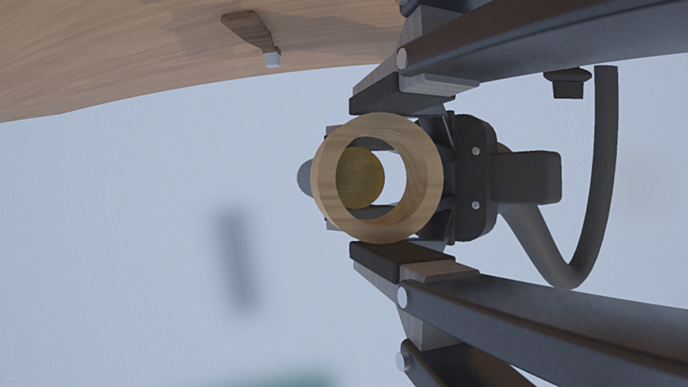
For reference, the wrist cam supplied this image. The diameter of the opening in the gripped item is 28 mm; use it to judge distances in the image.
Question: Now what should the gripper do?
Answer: It's lined up and straight, so guide it straight on.
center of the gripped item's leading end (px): (366, 178)
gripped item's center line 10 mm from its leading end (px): (375, 178)
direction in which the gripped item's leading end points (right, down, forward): [-0.19, -0.04, 0.98]
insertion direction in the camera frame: [-0.18, -0.04, 0.98]
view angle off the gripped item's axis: 14.5 degrees

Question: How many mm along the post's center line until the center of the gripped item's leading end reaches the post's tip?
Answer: Can't tell exactly when looking along the axis: roughly 1 to 16 mm. A look from the side would settle it.
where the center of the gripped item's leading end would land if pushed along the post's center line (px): (358, 178)
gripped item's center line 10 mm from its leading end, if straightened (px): (374, 178)
